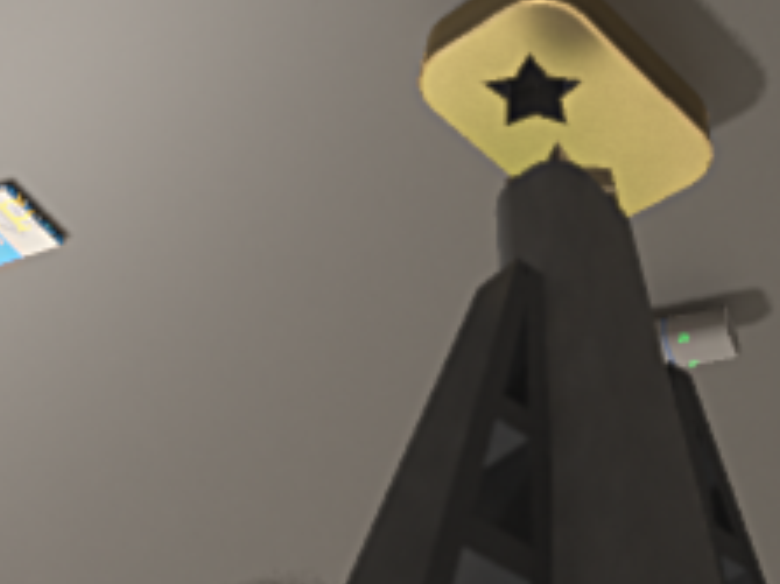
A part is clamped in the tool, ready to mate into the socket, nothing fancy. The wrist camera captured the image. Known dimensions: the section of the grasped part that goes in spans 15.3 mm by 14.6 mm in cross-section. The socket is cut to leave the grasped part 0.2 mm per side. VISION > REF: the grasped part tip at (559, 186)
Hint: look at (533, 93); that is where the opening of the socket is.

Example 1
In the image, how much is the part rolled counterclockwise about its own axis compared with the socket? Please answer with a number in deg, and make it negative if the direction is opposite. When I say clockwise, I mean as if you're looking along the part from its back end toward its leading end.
-2
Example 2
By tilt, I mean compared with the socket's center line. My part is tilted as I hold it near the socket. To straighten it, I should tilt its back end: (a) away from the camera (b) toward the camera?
a
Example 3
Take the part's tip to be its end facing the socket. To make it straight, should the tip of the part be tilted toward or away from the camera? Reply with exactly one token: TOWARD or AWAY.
TOWARD
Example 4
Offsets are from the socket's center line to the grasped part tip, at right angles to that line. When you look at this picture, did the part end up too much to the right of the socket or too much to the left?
right
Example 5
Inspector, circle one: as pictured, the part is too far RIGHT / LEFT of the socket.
Right
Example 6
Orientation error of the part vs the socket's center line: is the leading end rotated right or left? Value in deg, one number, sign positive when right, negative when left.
-7
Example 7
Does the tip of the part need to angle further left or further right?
Further right
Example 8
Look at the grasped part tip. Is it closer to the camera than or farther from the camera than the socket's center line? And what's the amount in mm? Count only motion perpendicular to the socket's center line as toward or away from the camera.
farther, 2.3 mm
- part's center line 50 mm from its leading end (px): (607, 503)
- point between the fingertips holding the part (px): (587, 332)
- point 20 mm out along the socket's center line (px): (525, 194)
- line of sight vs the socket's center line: 44°
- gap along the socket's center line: 16.1 mm
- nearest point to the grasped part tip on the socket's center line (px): (526, 173)
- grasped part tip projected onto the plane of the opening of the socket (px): (562, 106)
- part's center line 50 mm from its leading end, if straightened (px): (542, 575)
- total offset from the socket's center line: 5.3 mm
